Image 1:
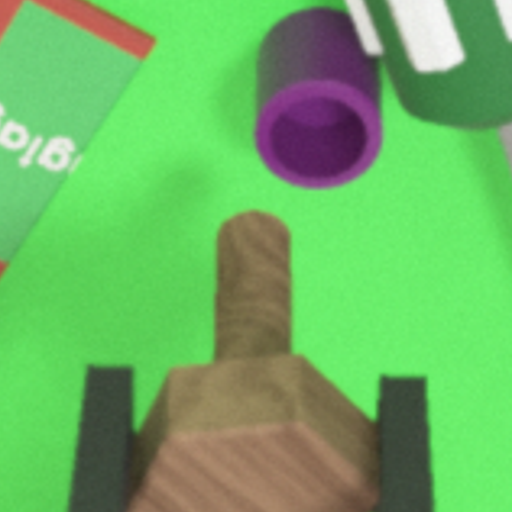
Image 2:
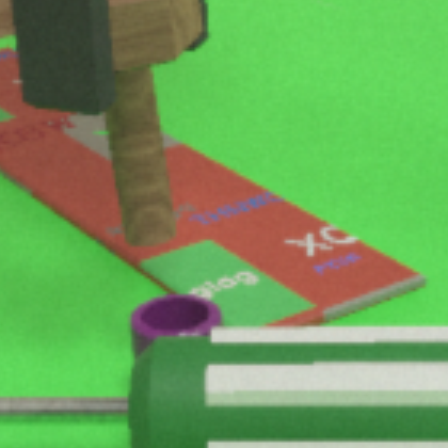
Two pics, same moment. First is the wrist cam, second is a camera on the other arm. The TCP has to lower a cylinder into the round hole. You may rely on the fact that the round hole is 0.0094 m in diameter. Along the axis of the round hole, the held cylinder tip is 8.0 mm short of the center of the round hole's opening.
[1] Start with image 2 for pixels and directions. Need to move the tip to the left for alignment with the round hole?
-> no
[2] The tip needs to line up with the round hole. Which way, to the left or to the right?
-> right
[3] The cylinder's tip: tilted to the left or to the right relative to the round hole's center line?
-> right
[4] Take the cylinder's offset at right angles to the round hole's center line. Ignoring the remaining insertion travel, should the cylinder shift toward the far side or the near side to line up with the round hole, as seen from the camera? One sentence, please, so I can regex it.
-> It should shift toward the near side.
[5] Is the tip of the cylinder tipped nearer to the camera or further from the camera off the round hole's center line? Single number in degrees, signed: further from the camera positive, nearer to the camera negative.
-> -1.2
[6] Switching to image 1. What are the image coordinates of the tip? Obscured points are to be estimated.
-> (254, 239)
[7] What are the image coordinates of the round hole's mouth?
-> (318, 138)
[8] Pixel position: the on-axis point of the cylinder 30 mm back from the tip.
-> (252, 463)
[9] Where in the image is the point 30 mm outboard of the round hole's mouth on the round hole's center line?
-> (319, 329)
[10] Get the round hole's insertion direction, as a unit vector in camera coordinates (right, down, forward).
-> [0.04, -0.66, 0.75]
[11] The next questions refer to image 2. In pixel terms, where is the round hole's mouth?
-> (175, 314)
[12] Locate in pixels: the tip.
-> (150, 235)
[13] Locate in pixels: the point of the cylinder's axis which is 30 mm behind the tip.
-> (116, 24)
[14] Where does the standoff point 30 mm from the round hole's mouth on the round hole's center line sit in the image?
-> (160, 104)
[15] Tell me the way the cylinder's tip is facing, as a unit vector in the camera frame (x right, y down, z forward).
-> [0.14, 0.88, 0.46]
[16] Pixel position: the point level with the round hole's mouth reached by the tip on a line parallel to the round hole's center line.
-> (154, 287)
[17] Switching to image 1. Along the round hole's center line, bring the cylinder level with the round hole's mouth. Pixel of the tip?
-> (255, 192)
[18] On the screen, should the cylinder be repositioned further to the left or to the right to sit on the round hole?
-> It should be repositioned further to the right.
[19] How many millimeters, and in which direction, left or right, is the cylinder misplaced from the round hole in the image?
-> 6.0 mm, left
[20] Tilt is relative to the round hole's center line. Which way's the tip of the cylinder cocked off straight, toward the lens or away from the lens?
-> Toward
